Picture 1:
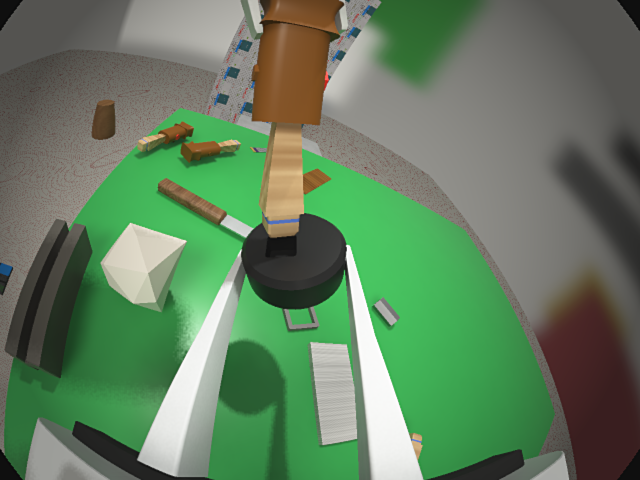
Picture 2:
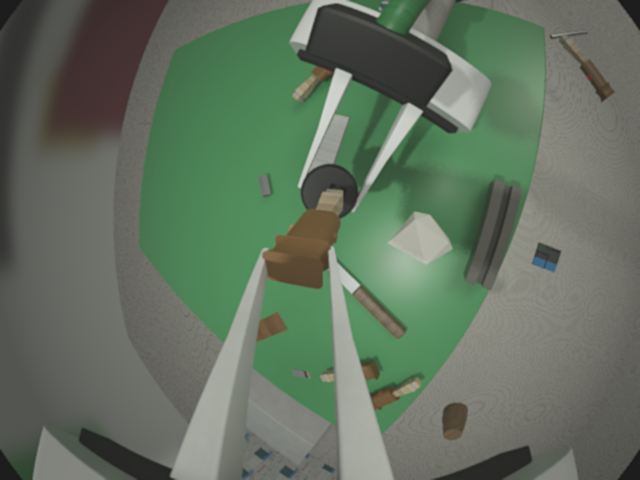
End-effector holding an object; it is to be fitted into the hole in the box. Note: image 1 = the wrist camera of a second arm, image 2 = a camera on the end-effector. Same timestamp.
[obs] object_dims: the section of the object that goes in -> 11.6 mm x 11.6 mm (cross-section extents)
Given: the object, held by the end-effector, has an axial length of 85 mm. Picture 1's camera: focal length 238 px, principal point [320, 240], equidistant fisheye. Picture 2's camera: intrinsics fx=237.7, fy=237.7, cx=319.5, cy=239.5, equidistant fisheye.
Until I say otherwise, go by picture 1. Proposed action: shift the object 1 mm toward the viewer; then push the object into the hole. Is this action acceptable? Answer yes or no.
No. Swing the object's rear end 9° to the left and 14° toward the viewer, pivoting on its tip. Twist it 19° clockwise, as seen from its rear end. Then make that move, and push it straight in.
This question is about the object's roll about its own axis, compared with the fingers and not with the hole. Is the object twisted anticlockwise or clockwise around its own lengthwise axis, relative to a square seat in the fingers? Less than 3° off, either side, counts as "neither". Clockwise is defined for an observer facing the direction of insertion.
neither
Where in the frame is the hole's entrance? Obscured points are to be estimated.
[281, 245]
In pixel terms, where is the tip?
[279, 230]
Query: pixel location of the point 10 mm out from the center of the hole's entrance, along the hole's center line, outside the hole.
[278, 226]
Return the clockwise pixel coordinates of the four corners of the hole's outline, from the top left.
[267, 235], [296, 234], [296, 255], [265, 257]
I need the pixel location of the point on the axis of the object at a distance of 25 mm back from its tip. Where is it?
[282, 165]
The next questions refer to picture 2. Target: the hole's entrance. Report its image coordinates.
[336, 193]
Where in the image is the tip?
[335, 196]
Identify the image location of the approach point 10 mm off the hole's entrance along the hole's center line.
[336, 195]
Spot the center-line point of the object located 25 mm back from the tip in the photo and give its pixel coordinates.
[327, 210]
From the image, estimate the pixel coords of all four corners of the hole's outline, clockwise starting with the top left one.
[331, 183], [346, 188], [340, 203], [325, 197]
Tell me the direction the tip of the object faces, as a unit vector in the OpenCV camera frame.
[0.26, -0.51, 0.82]
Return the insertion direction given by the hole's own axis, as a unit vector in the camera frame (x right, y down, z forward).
[0.06, -0.33, 0.94]
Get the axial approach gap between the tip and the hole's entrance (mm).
6 mm
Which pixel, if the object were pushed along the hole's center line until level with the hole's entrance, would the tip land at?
[335, 195]
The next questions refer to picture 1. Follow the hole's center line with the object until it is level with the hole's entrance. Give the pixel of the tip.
[281, 242]
